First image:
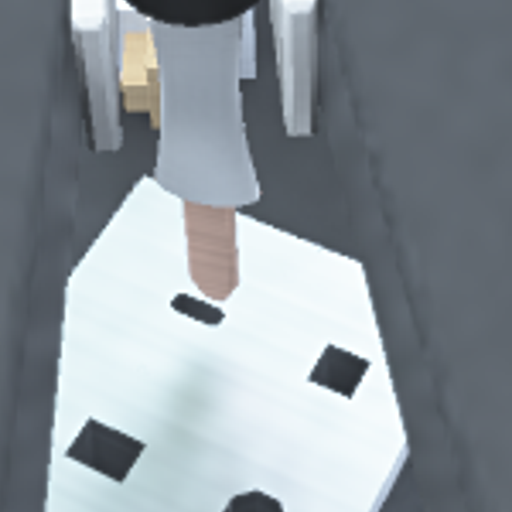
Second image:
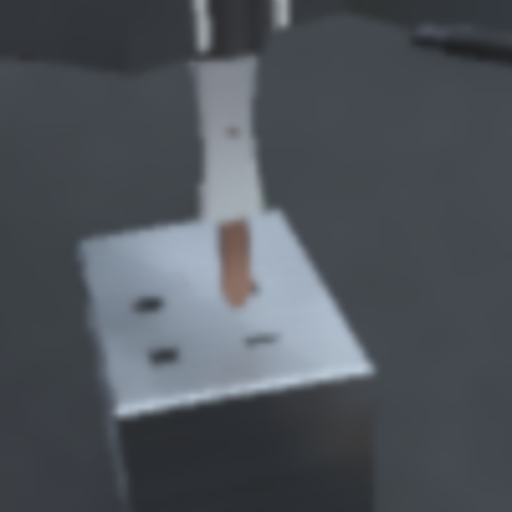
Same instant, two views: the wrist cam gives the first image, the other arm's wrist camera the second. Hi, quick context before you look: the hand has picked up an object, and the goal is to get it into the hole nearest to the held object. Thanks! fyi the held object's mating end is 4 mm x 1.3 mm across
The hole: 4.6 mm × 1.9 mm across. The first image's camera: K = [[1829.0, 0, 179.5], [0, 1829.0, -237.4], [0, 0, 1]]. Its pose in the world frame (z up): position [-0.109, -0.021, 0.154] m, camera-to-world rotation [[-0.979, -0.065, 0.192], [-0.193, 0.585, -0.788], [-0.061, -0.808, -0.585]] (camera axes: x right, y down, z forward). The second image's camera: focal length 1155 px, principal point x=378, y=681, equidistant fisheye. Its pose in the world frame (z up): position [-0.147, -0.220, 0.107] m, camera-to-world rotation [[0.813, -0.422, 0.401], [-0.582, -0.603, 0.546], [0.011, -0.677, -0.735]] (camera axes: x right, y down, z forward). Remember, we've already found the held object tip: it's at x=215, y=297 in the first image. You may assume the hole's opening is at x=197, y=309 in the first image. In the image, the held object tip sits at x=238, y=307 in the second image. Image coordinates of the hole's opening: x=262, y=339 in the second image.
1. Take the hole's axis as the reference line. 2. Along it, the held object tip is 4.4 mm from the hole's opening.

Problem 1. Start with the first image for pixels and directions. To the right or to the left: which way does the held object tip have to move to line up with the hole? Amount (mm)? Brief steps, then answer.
Tip at x=215, y=297, hole at x=197, y=309
Gap along the axis ≈ 4.4 mm
Pushed straight in, it lands at x=218, y=333
Its miss has a component of 19.0 px to the right
Scale that way ≈ 12.71 px/mm
Offset = 19.0 / 12.71 = 1.5 mm
Final answer: left, 1.5 mm
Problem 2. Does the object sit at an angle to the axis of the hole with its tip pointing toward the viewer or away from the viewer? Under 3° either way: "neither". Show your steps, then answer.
If it were straight, the object would be seen about 38° from end-on
It's seen about 38° from end-on
Its rear end leans 38 - 38 = 0°
Final answer: neither
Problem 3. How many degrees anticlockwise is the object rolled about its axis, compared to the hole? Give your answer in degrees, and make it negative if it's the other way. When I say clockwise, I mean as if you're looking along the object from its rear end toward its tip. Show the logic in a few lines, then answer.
Across its tip, its midline runs from x=204, y=294 to x=226, y=299
Matched to the hole, that would run from x=205, y=293 to x=225, y=301
So it's rolled about 12° anticlockwise
Final answer: 12
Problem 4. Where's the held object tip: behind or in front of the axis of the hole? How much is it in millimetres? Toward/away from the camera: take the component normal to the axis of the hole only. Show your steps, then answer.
The first image: tip at x=215, y=297, hole at x=197, y=309
The second image: tip at x=238, y=307, hole at x=262, y=339
Let g be the gap along the axis, d the offset away from the first image's camera, and s the offset to the right in the first image
s ≈ 1.5 mm
In the first image it looks 0.8 mm out along the axis: 0.61 g + 0.79 d - 0.01 s = 0.8
In the second image it looks 4.2 mm out along the axis: 0.86 g - 0.36 d - 0.35 s = 4.2
Solving: g = 4.5 mm, d = -2.4 mm
Final answer: in front, 2.4 mm
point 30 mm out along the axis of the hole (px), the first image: x=173, y=36
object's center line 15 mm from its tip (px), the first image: x=205, y=164
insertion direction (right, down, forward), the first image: [0.06, 0.81, 0.59]
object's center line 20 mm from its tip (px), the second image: x=229, y=157
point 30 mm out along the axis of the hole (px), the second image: x=251, y=112
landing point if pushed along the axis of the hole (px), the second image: x=240, y=338
